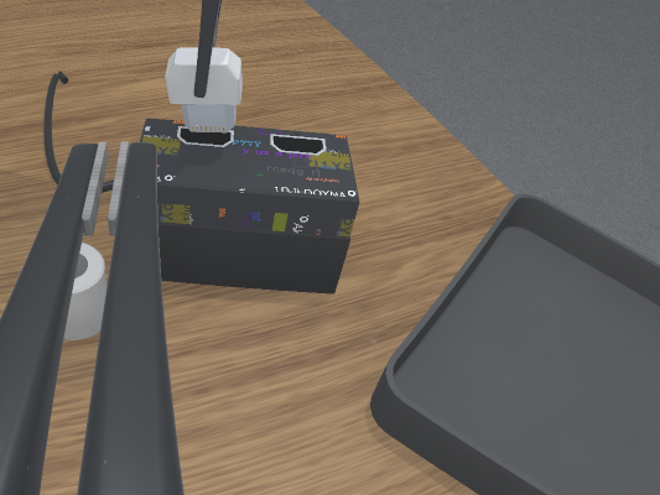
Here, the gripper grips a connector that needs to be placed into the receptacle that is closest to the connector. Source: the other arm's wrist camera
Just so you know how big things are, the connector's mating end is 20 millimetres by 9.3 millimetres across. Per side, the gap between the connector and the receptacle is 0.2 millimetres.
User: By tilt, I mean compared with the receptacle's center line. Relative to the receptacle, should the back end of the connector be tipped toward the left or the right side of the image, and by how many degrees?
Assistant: Toward the right side, 7 degrees

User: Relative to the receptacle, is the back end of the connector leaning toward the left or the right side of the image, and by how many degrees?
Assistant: Toward the left side, 7 degrees

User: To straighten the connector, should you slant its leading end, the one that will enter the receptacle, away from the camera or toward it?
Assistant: toward

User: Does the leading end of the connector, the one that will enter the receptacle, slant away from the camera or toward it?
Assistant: away

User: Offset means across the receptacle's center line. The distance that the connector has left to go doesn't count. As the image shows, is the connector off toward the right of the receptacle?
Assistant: Yes
